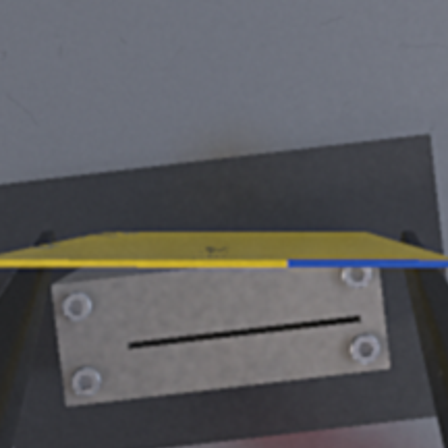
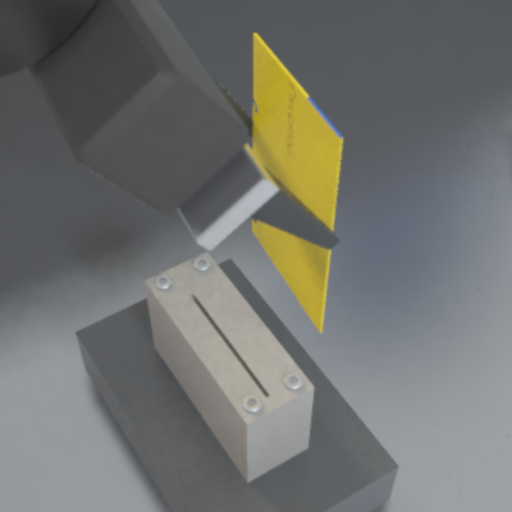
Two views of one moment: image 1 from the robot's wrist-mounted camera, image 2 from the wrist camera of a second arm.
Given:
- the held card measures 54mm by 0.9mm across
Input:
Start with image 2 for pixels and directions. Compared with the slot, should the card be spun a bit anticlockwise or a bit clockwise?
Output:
anticlockwise
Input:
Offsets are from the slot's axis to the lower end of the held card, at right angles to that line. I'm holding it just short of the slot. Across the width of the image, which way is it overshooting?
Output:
To the right.
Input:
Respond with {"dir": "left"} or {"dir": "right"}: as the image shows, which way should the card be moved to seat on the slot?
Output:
{"dir": "left"}
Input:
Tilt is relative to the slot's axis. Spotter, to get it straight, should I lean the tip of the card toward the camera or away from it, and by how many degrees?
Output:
Away from the camera, 2°
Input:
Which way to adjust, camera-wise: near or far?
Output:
Near.
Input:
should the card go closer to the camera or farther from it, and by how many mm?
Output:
closer to the camera, 12.6 mm
